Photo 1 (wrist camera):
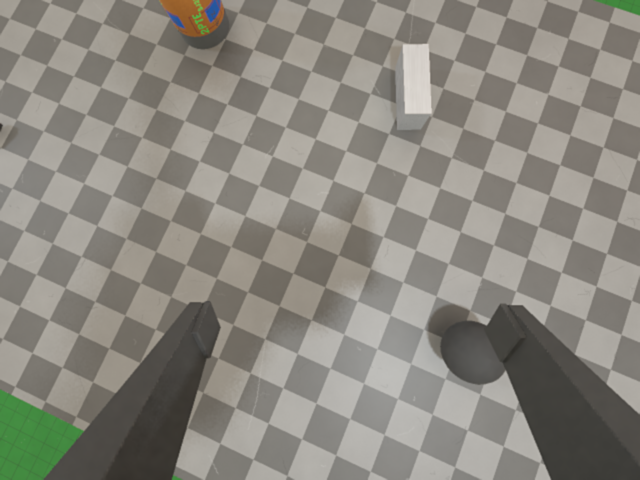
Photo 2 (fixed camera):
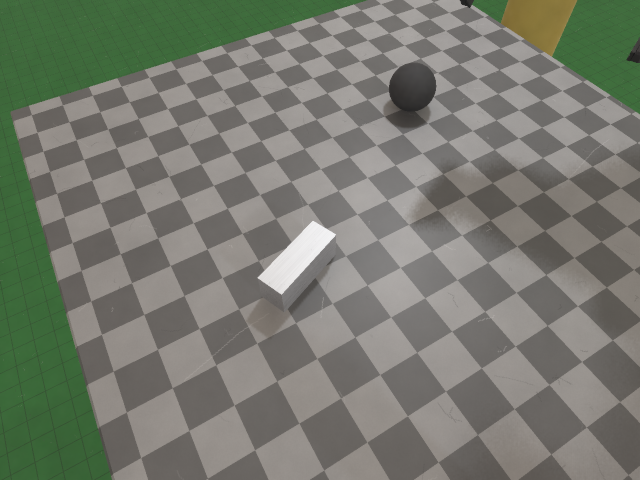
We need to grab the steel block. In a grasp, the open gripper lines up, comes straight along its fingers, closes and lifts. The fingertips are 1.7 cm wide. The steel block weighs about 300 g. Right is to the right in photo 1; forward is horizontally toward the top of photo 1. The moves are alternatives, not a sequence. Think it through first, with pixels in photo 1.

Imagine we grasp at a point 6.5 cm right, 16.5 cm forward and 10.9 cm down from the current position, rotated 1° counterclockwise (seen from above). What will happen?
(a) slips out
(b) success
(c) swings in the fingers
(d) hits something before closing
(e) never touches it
Open fingertips: (352, 95) and (480, 91)
Their height above the table: 3.0 cm
Way in: clear.
The fingers overlap it by 0.5 cm from their tips.
Width at the pads: 2.1 cm
Once gripped, the pads press on it head-on.
Weight: about 300 g
Center of mass: (412, 88)
The pads can hold that.
Answer: b

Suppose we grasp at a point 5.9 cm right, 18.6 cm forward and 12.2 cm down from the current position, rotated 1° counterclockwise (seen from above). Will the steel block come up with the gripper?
Open fingertips: (343, 83) and (463, 80)
Their height above the table: 1.7 cm
Way in: clear.
The fingers overlap it by 2.3 cm from their tips.
Width at the pads: 2.1 cm
Once gripped, the pads press on it head-on.
Weight: about 300 g
Center of mass: (412, 88)
The pads can hold that.
Answer: Yes

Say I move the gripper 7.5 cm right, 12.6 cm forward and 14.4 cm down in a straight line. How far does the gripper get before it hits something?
Path of the gripper's tip: (352, 315) to (415, 155)
Height above the table: 13.9 cm to -0.5 cm
After 19.0 cm, a finger hits the table at (351, 168).
Answer: About 19.0 cm

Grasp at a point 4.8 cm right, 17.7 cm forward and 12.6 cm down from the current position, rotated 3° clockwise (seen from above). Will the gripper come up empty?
Open fingertips: (330, 91) and (449, 96)
Their height above the table: 1.2 cm
Way in: clear.
The fingers overlap it by 3.0 cm from their tips.
Width at the pads: 2.4 cm
Once gripped, the pads press on it head-on.
Weight: about 300 g
Center of mass: (412, 88)
The pads can hold that.
Answer: No

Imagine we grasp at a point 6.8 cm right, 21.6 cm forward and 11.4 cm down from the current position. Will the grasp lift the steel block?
Open fingertips: (353, 43) and (476, 41)
Their height above the table: 2.5 cm
Way in: clear.
The fingers overlap it by 1.2 cm from their tips.
Width at the pads: 2.1 cm
Once gripped, the pads press on it head-on.
Weight: about 300 g
Center of mass: (412, 88)
The pads can hold that.
Answer: Yes.
